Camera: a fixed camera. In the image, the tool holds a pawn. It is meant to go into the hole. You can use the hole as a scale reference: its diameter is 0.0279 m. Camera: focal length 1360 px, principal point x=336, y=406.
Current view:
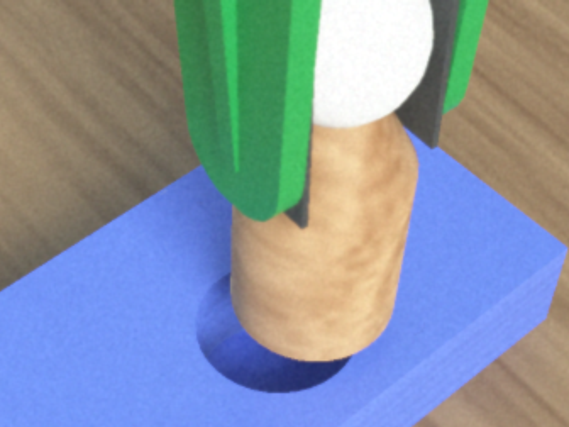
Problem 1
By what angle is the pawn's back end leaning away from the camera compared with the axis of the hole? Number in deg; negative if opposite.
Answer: -1
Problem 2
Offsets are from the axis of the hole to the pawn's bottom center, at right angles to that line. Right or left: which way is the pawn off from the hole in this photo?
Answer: It's off to the right.
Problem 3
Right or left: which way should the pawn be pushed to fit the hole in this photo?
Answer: It should be pushed to the left.
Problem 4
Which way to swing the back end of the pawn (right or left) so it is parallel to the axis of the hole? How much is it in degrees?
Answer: Left, 1°
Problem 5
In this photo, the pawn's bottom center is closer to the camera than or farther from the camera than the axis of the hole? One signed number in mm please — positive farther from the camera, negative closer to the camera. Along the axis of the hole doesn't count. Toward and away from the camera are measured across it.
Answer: 3.8
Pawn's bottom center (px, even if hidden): x=312, y=295
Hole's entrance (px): x=277, y=325
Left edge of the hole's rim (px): x=195, y=320
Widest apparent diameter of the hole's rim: 164 px
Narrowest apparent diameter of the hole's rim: 131 px
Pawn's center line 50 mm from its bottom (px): x=334, y=75
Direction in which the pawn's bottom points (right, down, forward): [-0.08, 0.53, 0.84]
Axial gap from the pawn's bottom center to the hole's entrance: 3.9 mm
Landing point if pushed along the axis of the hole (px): x=311, y=309
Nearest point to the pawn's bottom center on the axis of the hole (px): x=278, y=310
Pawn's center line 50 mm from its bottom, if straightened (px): x=329, y=71
